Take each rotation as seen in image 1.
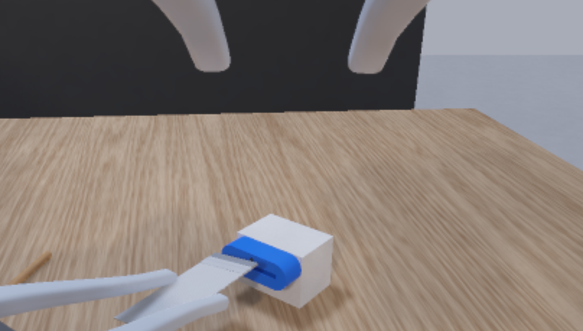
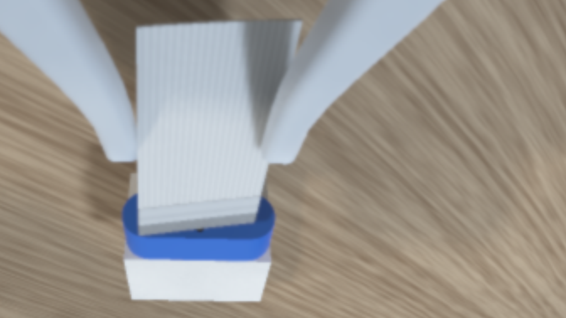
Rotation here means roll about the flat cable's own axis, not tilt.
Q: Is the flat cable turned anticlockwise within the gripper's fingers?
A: yes
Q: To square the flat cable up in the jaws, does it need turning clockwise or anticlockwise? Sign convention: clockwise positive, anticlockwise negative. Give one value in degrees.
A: 11
